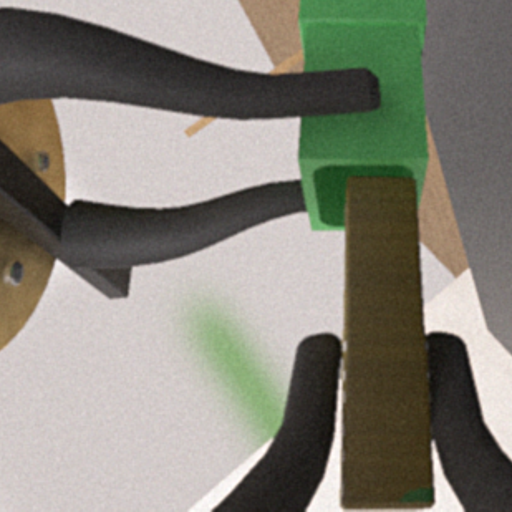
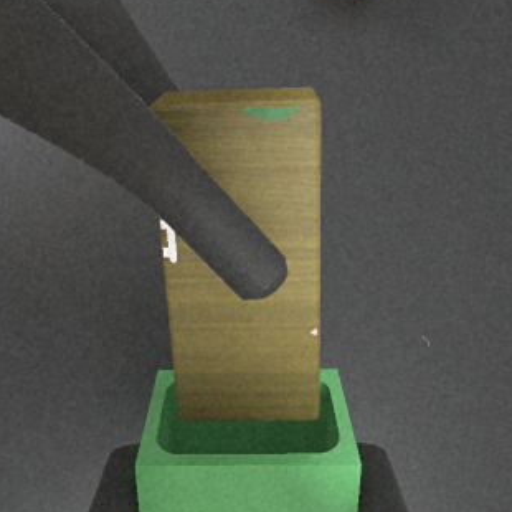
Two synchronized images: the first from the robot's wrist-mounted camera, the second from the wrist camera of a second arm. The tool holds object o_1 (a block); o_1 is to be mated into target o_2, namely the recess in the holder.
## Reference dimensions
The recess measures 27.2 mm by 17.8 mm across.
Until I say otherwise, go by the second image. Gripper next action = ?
Swing the block's rear end 2° to the right, pivoting on its leading end. Roll it 3° anticlockwise, as seen from its rear end. Move the block 2.8 mm toward the viewer. Then guide it straight in.

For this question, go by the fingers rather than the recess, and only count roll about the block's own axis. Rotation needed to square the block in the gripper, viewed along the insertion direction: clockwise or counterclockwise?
Counterclockwise

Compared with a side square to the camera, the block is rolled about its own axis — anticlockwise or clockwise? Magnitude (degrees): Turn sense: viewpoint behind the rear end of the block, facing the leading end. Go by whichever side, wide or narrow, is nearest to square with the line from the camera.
Clockwise, 4°

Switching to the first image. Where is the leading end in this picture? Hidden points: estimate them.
x=378, y=202

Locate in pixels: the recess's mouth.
x=363, y=199

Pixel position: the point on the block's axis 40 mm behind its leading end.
x=381, y=443

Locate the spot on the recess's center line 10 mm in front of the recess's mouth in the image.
x=363, y=249

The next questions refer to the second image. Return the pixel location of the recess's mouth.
x=248, y=411

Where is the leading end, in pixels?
x=250, y=397

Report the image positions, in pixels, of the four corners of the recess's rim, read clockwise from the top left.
x=168, y=377, x=326, y=376, x=343, y=453, x=152, y=454

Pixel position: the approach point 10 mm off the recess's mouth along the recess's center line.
x=247, y=357

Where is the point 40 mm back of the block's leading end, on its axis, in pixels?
x=238, y=155

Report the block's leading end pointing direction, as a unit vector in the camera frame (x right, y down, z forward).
[0.04, 0.93, 0.35]

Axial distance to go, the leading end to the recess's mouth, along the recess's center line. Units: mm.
0.6 mm

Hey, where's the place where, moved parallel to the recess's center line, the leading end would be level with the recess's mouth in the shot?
x=250, y=400

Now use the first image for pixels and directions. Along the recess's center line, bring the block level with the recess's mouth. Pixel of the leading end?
x=377, y=199
